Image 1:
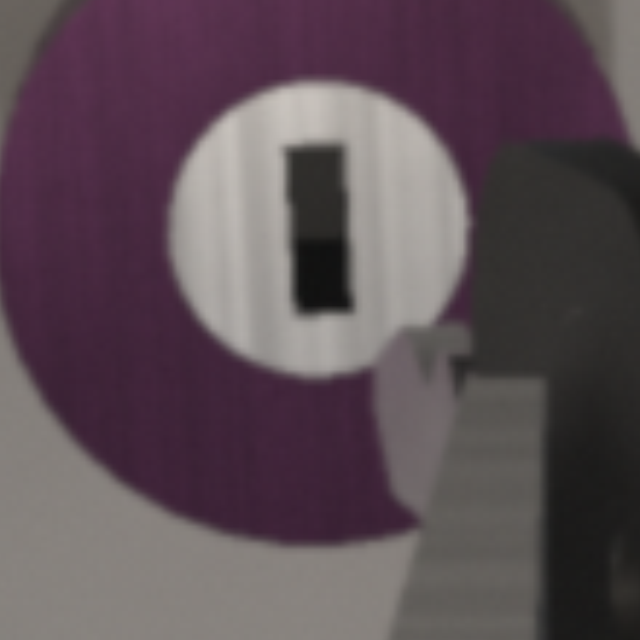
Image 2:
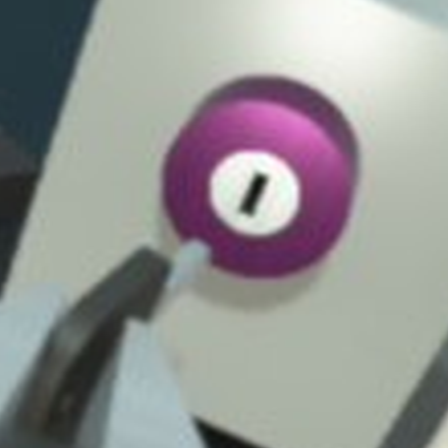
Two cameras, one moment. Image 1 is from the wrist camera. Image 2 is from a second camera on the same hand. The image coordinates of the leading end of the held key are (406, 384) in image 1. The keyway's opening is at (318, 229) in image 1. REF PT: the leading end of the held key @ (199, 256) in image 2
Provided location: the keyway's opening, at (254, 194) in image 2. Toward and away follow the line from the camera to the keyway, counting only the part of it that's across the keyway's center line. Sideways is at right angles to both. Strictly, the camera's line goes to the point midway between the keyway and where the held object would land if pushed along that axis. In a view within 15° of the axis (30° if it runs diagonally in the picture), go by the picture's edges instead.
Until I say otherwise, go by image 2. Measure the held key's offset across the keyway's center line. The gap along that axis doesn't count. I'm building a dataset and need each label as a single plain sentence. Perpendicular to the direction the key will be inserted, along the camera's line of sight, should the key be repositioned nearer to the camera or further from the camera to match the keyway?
It should be repositioned further from the camera.
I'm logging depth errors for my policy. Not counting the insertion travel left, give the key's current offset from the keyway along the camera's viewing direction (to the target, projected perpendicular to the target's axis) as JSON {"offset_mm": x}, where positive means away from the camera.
{"offset_mm": -1.4}
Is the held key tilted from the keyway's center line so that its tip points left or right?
Right
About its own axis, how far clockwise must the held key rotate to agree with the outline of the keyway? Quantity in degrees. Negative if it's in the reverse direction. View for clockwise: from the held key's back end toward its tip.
-3
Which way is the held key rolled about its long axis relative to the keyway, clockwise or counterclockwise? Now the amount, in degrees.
Clockwise, 3°
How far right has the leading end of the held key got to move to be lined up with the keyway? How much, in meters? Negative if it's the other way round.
0.0032
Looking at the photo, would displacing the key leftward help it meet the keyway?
No
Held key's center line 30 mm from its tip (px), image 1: (597, 527)
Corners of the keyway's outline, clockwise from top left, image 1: (283, 144), (344, 141), (354, 313), (293, 317)
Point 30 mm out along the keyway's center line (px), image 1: (329, 367)
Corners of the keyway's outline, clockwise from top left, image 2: (255, 168), (272, 176), (252, 218), (236, 211)
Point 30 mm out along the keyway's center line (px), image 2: (212, 283)
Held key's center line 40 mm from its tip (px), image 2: (51, 396)
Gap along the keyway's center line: 0.0274 m
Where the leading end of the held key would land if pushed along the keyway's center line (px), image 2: (239, 178)
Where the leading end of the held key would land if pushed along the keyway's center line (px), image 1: (387, 255)
